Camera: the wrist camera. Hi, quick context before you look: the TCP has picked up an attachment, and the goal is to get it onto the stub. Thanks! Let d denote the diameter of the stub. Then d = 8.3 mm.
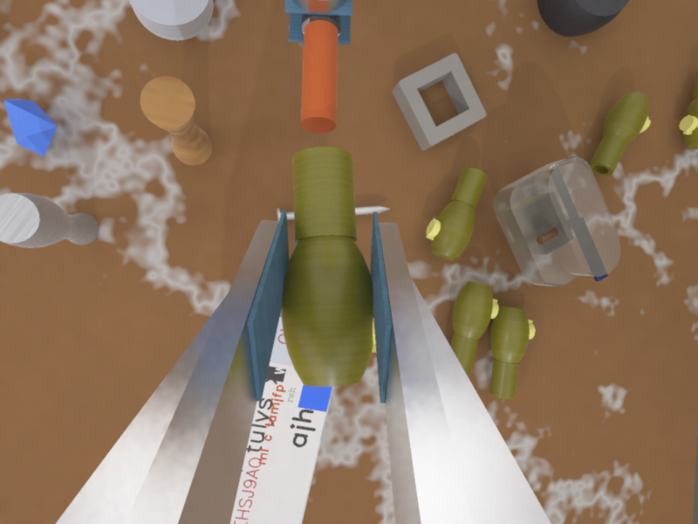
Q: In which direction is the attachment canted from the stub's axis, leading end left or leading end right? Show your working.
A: Leading end at (322, 157)
30 mm back along its center line: (328, 290)
If it were straight, that would be at (319, 290)
The difference has a component of 9.1 px right
At about 4.64 px/mm, that's 9.1 / 4.64 = 2.0 mm
Its rear end leans asin(2.0 / 30) = 4° that way, so its leading end points left
Answer: left
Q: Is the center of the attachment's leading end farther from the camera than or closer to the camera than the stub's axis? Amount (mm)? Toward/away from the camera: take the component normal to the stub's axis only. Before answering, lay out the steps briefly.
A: Leading end at (322, 157), stub at (318, 125)
Gap along the axis ≈ 8.9 mm
Pushed straight on, it lands at (323, 120)
Its miss has a component of 4.9 px closer to the camera
Scale that way ≈ 2.02 px/mm
Offset = 4.9 / 2.02 = 2.4 mm
Answer: closer, 2.4 mm
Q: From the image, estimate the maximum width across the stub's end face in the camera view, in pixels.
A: 35 px
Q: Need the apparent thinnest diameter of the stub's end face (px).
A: 16 px
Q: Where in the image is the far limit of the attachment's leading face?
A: (322, 168)
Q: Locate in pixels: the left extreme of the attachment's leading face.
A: (292, 158)
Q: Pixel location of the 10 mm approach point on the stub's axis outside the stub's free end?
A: (317, 166)
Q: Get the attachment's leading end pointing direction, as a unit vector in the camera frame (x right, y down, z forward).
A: [-0.05, -0.99, 0.14]
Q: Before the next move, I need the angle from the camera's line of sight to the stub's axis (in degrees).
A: 64°
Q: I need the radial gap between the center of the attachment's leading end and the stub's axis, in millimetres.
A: 2.7 mm
